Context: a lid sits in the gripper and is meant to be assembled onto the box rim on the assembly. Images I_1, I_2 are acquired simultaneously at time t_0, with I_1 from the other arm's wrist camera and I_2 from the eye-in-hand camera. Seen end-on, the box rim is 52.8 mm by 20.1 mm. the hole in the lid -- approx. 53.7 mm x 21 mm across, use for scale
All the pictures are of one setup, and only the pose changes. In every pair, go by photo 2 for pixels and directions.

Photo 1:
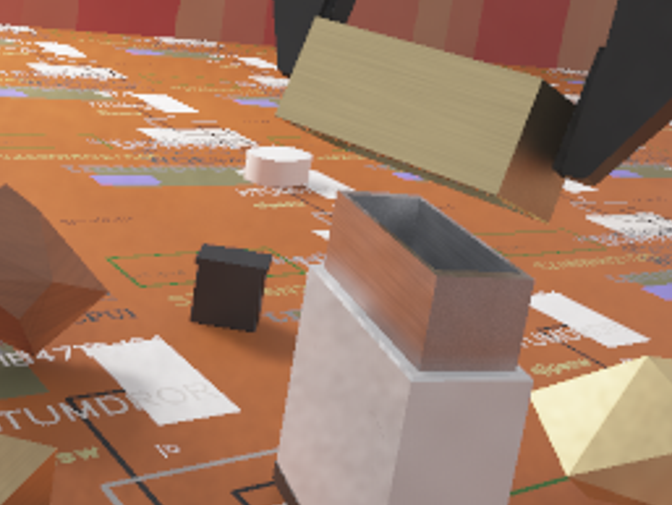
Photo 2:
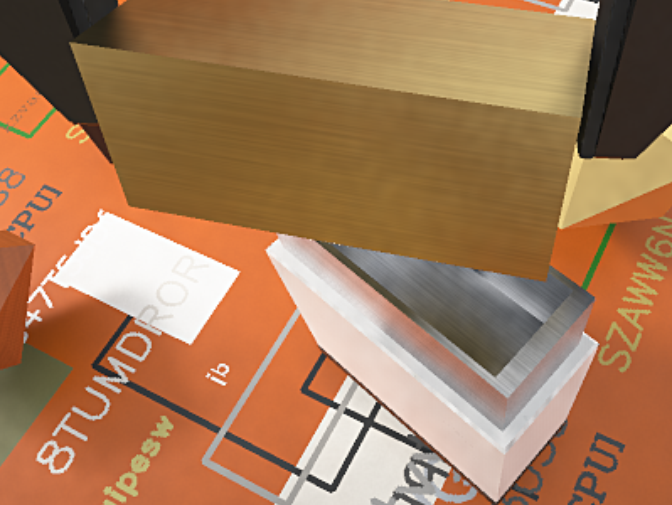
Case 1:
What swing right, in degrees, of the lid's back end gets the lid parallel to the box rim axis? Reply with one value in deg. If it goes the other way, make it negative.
-9

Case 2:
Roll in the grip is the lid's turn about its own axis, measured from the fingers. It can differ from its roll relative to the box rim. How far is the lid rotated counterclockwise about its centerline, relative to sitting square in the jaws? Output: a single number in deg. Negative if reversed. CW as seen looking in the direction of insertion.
-9

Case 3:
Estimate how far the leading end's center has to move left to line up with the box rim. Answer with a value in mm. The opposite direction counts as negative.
-7.0

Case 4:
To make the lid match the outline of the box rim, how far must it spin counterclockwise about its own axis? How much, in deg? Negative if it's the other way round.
-29
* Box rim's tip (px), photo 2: (415, 241)
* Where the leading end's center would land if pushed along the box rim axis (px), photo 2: (366, 229)

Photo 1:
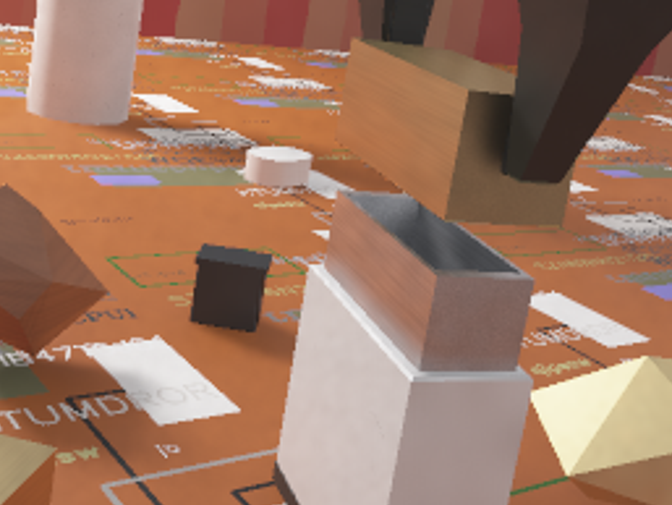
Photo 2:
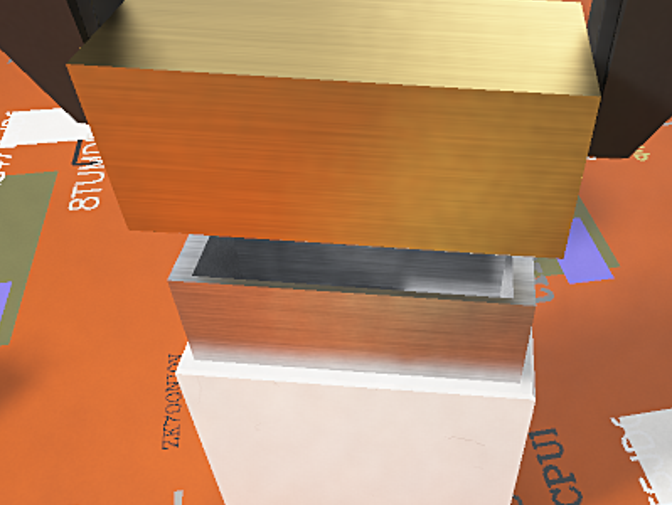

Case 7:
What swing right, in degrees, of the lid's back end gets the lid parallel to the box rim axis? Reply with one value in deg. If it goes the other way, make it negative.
0

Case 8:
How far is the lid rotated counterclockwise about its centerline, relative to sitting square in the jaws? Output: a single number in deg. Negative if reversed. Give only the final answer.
0

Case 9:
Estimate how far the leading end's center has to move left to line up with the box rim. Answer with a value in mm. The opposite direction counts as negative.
0.0

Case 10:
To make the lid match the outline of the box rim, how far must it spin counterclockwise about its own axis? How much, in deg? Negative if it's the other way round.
0
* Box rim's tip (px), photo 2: (360, 246)
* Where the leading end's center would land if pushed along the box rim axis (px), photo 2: (360, 245)

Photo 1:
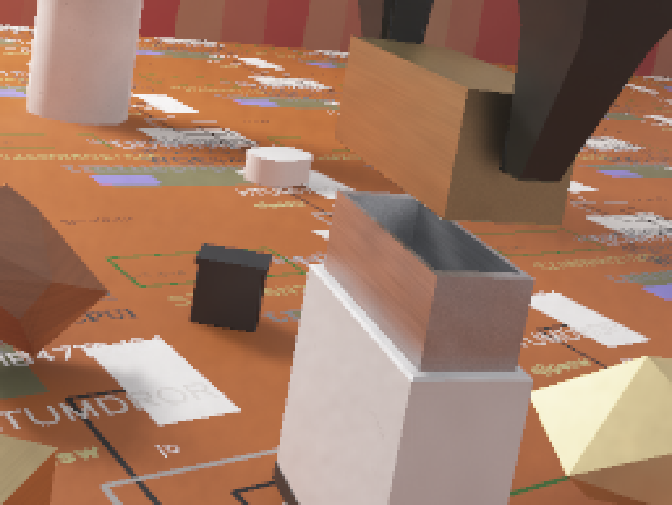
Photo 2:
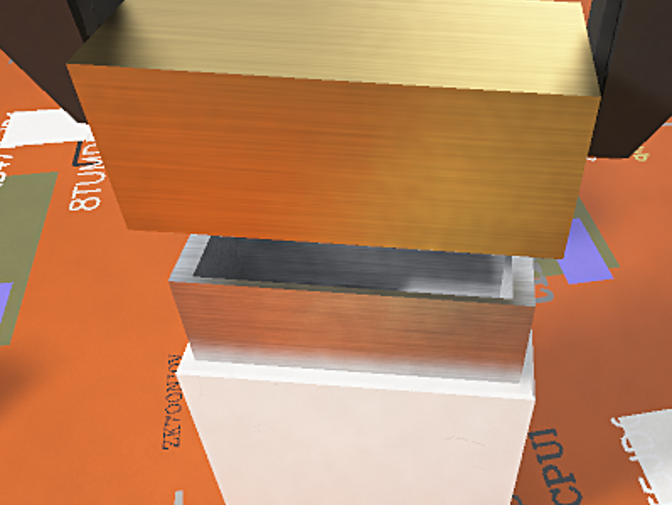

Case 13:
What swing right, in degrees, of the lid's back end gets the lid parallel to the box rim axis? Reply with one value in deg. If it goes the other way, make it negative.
0

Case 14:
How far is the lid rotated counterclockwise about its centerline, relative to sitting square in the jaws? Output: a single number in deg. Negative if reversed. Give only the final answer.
0

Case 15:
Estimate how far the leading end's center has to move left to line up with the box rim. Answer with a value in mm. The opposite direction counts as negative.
0.0

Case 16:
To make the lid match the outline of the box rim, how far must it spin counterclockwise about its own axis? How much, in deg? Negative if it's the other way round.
0
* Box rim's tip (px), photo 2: (360, 247)
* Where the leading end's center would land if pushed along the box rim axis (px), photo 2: (360, 247)

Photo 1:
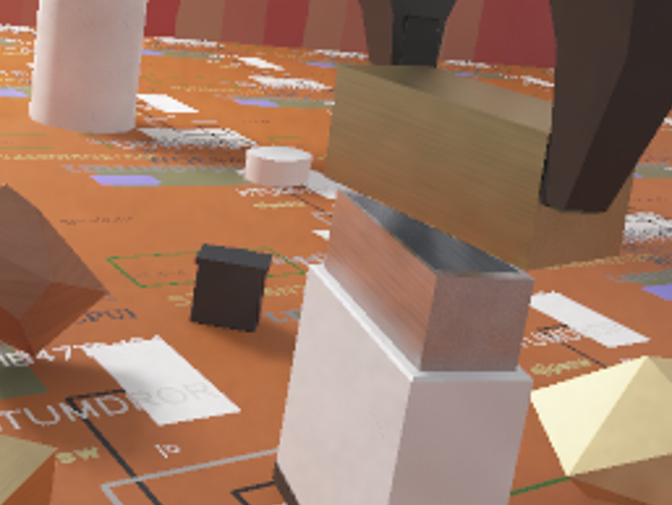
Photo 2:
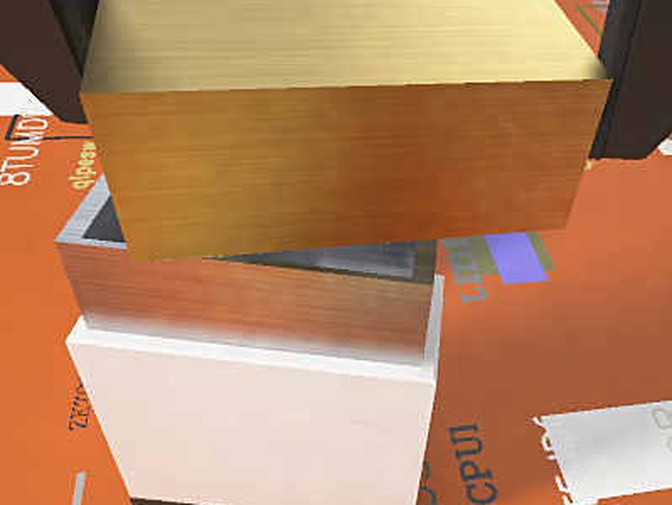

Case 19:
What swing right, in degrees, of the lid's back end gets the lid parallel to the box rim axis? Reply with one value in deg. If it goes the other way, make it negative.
1

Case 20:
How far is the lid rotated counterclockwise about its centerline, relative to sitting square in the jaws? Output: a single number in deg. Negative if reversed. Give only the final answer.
17

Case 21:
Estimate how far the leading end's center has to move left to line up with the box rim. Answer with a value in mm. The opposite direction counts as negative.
12.8

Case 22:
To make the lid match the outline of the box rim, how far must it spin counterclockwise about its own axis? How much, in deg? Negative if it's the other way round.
-17
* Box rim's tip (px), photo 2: (262, 219)
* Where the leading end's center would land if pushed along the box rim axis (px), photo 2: (349, 230)

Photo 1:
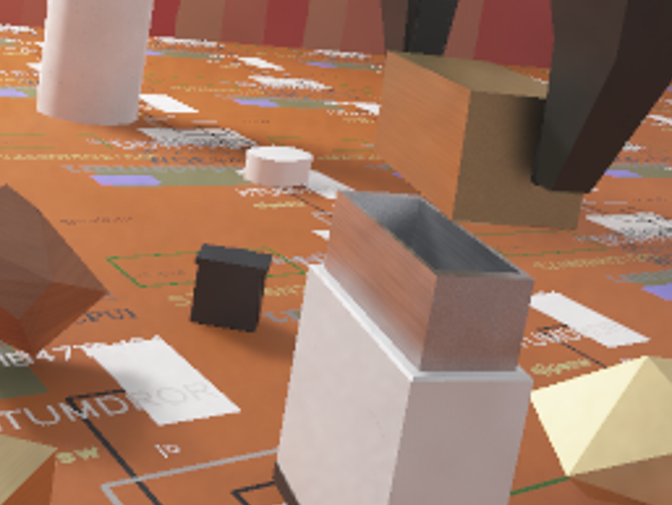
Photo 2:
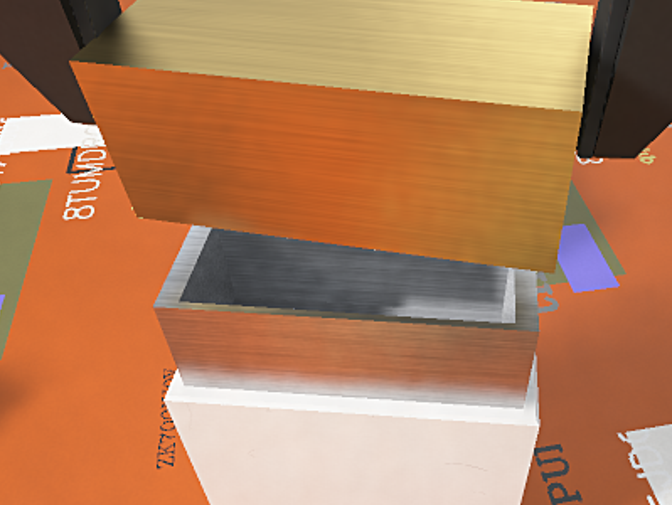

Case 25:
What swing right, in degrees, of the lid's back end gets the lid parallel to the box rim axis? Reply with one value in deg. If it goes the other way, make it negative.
2

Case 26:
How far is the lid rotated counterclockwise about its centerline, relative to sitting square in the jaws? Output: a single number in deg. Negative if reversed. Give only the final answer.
-8

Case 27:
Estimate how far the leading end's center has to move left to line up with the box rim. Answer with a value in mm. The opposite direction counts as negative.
1.6

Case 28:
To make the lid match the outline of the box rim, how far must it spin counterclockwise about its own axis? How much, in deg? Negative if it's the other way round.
8
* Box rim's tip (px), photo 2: (355, 268)
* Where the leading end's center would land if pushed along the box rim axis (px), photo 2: (364, 240)
